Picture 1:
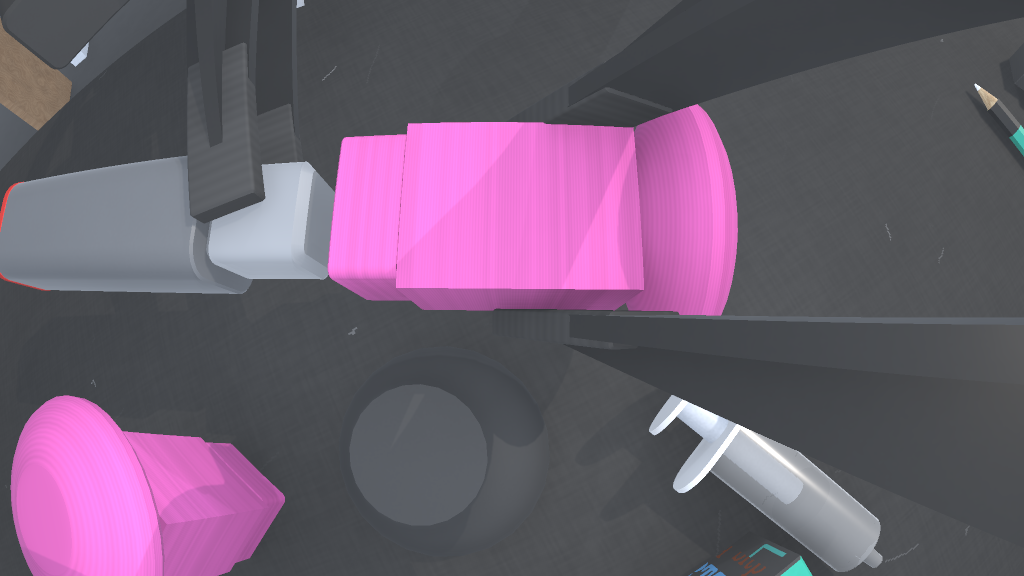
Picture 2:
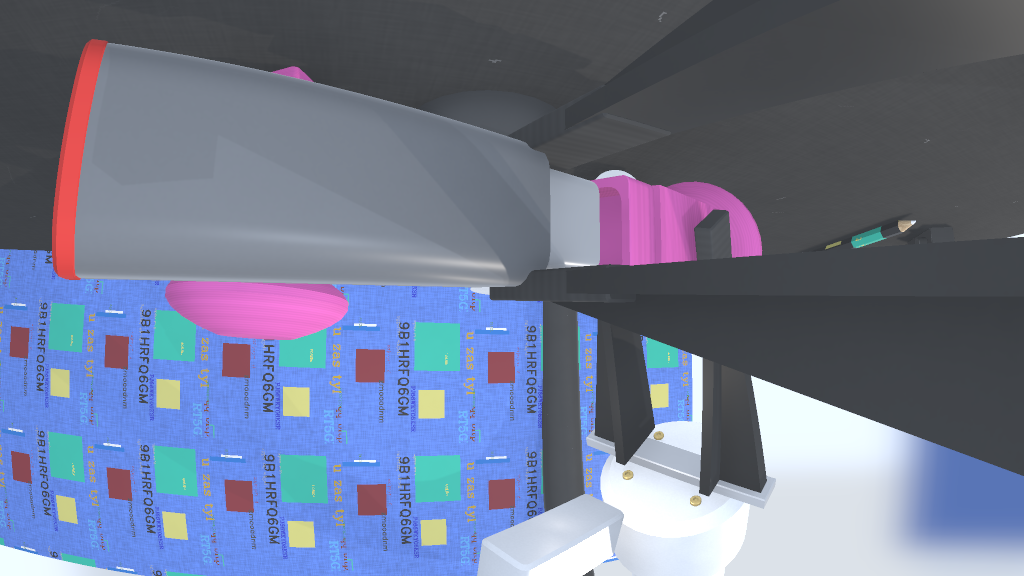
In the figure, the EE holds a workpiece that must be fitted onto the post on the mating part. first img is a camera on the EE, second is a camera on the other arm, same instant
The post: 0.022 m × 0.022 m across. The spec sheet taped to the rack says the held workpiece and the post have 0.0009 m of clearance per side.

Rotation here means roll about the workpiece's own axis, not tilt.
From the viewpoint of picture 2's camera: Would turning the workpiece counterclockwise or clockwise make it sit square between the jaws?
Clockwise
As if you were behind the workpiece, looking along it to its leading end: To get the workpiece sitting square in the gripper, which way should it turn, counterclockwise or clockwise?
Counterclockwise
